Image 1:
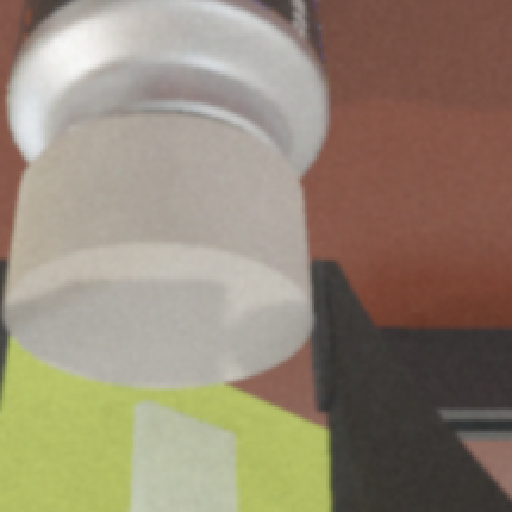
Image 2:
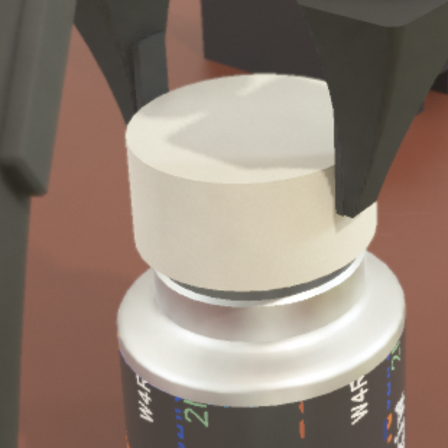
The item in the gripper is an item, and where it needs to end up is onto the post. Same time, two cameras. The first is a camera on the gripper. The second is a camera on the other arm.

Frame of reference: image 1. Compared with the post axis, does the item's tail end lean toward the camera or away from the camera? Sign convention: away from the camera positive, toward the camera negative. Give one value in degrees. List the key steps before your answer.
Leading end at (162, 211)
20 mm back along its center line: (160, 301)
If it were straight, that would be at (160, 301)
The difference has a component of 0.0 px away from the camera
At about 2.72 px/mm, that's 0.0 / 2.72 = 0.0 mm
Its tail end leans asin(0.0 / 20) = 0° that way
Answer: 0

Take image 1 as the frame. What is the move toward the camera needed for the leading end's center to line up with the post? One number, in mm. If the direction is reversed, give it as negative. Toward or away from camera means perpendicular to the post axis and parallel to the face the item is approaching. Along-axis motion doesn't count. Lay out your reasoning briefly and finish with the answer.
Image 1: leading end at (162, 211), post at (167, 193)
Image 2: leading end at (256, 226), post at (259, 244)
Let g be the gap along the axis, d the offset away from image 1's camera, and s the offset to the right in image 1
s ≈ -0.9 mm
In image 1 it looks 3.5 mm out along the axis: 0.79 g + 0.61 d = 3.5
In image 2 it looks -0.5 mm across the axis (right is positive): 0.7 d - 0.71 s = -0.5
Solving: g = 5.7 mm, d = -1.6 mm
Answer: -1.6
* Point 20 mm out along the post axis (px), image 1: (165, 278)
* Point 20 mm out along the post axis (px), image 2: (256, 166)
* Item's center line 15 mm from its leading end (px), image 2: (254, 167)
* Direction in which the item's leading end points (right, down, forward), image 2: [-0.01, 0.93, 0.37]
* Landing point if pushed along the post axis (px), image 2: (257, 248)
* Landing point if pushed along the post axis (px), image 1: (163, 187)
